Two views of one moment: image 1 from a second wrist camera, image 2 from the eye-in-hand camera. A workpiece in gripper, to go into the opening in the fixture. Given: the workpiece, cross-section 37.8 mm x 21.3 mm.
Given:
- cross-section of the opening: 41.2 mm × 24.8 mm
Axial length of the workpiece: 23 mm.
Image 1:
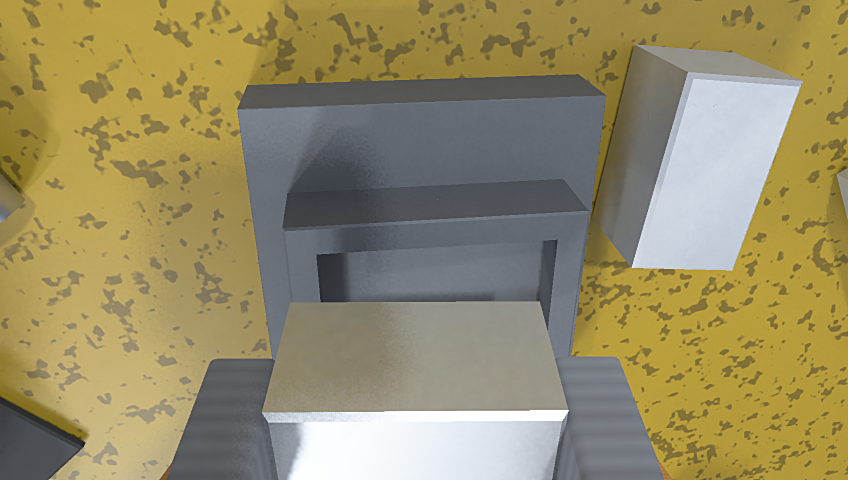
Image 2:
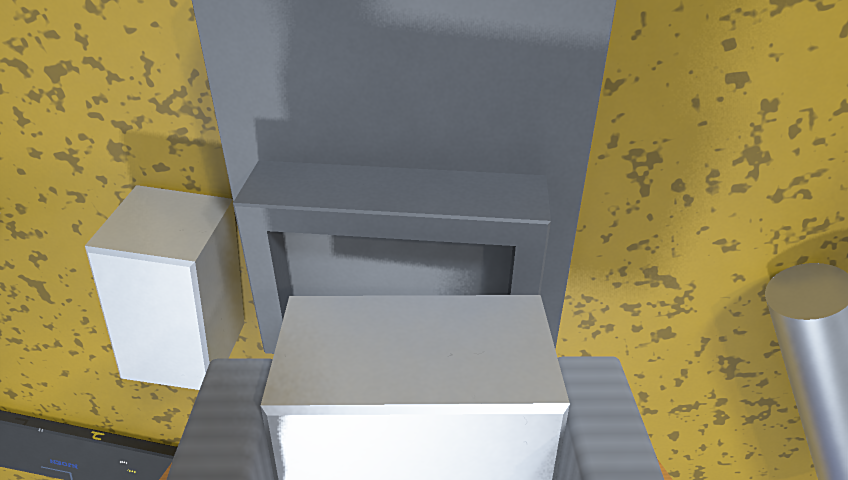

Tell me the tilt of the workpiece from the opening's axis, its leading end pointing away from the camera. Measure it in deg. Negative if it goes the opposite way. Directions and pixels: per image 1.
-3

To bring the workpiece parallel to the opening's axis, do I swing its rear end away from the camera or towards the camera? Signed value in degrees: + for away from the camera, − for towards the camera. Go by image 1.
-3
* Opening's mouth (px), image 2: (391, 295)
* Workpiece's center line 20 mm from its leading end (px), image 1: (415, 451)
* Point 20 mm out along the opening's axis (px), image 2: (373, 382)
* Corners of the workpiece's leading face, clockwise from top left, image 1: (297, 303), (532, 302), (521, 393), (308, 395)
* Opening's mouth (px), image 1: (438, 307)
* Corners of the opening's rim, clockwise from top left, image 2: (266, 231), (515, 246), (504, 352), (285, 336)
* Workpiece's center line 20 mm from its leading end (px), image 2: (415, 445)
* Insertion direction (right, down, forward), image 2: [0.10, -0.60, 0.80]
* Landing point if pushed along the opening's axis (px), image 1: (408, 310)

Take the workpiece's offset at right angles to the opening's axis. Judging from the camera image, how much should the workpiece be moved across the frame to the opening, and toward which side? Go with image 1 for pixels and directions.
5.4 mm toward the right

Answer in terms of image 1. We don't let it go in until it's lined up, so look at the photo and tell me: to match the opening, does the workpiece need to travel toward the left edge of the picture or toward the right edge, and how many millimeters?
Toward the right edge, 5.4 mm
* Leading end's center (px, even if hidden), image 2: (415, 345)

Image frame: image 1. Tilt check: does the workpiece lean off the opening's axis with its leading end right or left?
Right

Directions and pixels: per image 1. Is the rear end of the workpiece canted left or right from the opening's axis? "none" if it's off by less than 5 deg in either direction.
Left
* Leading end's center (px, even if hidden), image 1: (415, 351)
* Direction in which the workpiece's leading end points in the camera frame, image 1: [-0.01, -0.54, 0.84]
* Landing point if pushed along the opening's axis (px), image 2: (422, 297)
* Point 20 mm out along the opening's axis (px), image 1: (457, 382)

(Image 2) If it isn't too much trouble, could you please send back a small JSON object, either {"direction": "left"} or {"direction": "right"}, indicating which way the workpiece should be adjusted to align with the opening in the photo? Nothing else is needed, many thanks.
{"direction": "left"}

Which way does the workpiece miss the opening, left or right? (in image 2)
right
